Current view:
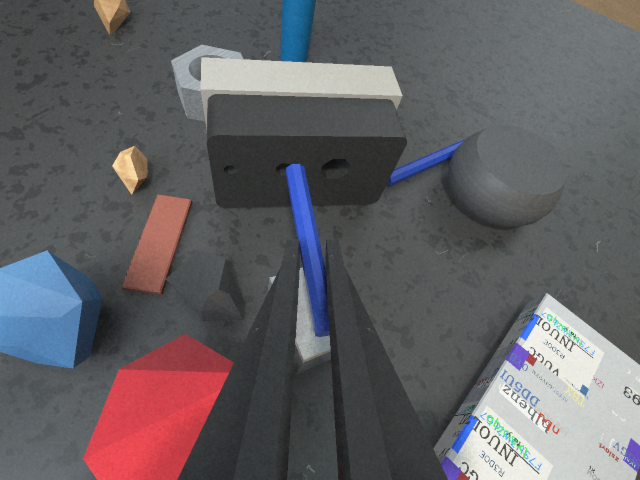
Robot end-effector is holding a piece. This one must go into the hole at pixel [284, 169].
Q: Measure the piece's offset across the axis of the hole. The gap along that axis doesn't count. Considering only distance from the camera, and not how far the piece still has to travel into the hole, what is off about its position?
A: It is too close to the camera
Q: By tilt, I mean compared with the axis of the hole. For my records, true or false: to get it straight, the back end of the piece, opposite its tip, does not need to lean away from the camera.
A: True
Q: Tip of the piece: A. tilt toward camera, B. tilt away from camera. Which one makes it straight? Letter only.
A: B
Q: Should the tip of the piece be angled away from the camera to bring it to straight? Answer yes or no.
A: yes
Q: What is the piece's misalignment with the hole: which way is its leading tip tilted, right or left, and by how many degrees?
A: Left, 3 degrees
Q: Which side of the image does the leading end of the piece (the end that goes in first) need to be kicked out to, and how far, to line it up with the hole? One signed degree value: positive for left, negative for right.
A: -3°
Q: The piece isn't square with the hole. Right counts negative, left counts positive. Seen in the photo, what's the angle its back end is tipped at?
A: -3°
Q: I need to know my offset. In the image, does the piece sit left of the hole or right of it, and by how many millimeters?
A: Right of it, 4.2 mm
